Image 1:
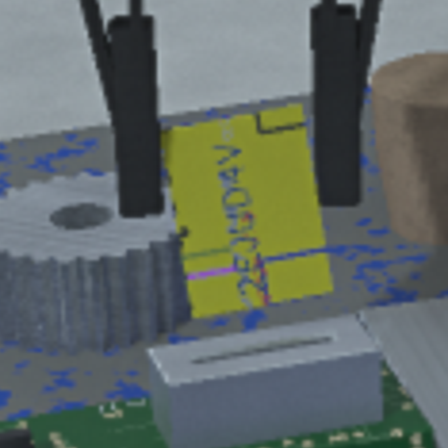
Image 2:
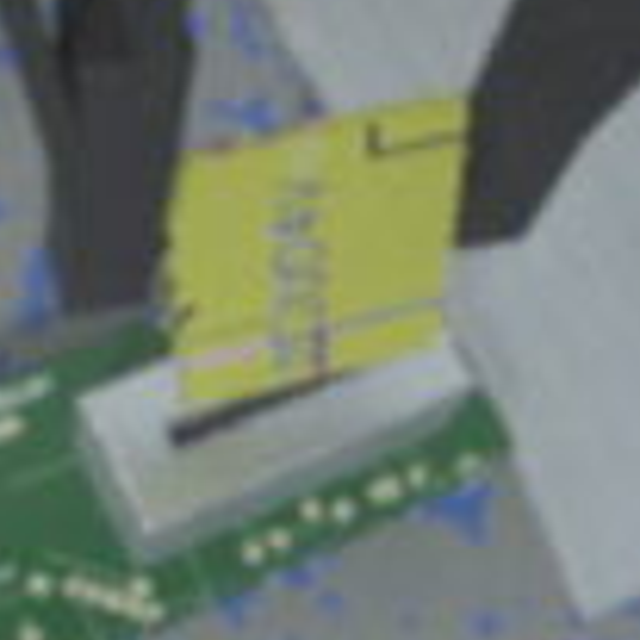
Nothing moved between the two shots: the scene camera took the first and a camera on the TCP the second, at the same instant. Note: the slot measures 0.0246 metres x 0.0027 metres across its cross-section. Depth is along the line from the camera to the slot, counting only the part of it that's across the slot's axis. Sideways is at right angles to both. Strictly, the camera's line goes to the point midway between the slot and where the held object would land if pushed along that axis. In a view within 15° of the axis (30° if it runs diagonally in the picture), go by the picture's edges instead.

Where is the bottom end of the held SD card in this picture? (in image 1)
(263, 305)
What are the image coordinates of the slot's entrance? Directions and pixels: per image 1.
(263, 347)
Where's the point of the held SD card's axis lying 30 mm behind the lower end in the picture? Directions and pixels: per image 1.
(232, 129)
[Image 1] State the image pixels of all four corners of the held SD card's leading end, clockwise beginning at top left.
(193, 316), (333, 291), (333, 293), (193, 319)
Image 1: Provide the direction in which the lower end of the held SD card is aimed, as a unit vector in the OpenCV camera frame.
[0.19, 0.93, 0.31]
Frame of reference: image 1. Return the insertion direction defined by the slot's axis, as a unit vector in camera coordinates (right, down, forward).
[0.08, 0.85, 0.52]
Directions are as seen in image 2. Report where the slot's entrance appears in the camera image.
(284, 387)
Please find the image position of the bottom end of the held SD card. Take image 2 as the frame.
(309, 370)
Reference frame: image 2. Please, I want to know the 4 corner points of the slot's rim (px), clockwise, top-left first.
(166, 425), (383, 329), (396, 352), (178, 449)
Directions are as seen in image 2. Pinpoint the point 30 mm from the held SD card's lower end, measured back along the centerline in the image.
(310, 147)
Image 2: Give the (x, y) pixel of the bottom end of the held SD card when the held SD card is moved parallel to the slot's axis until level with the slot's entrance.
(292, 404)
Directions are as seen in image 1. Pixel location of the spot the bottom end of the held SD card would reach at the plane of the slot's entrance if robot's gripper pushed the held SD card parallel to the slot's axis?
(265, 352)
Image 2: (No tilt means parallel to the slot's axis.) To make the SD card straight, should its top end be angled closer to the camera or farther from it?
It should be angled closer to the camera.
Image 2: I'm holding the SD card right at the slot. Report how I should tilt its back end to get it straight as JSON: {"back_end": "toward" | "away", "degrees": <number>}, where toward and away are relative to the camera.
{"back_end": "toward", "degrees": 6}
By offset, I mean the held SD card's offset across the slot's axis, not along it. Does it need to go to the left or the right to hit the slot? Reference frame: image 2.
left
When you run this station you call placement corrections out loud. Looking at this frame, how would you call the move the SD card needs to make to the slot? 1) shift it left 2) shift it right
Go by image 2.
1
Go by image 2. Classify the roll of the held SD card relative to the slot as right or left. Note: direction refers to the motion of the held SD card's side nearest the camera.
left
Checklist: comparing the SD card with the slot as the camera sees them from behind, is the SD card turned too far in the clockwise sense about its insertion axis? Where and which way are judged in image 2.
Yes
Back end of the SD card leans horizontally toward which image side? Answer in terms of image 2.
Left
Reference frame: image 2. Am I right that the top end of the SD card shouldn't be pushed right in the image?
No
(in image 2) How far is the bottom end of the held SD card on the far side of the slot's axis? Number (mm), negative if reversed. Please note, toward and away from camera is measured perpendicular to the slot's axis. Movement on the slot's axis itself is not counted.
-1.2
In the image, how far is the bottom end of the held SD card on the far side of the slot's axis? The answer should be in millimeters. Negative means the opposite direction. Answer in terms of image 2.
-1.2
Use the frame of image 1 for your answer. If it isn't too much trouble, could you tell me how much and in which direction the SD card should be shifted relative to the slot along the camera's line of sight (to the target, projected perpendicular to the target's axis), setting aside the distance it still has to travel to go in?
1.9 mm away from the camera
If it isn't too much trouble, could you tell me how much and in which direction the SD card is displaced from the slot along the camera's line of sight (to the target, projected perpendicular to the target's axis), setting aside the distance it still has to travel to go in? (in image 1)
1.9 mm toward the camera
